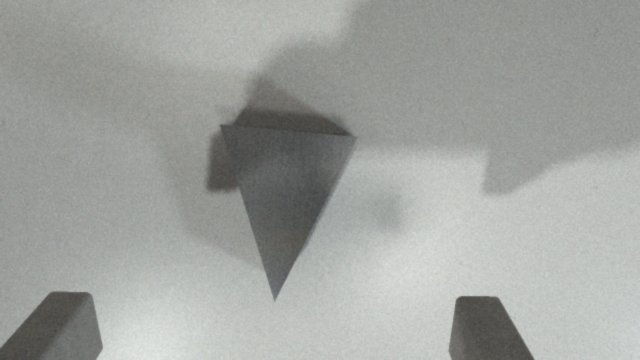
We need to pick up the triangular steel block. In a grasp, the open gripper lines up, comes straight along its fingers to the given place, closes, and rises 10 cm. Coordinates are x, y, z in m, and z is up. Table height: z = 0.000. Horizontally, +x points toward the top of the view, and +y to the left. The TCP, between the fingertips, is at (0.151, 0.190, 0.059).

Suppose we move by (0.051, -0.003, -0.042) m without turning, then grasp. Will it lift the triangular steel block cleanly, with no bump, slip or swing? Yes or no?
Yes

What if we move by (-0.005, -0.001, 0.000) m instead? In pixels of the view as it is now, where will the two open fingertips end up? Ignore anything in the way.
(103, 339) and (454, 342)
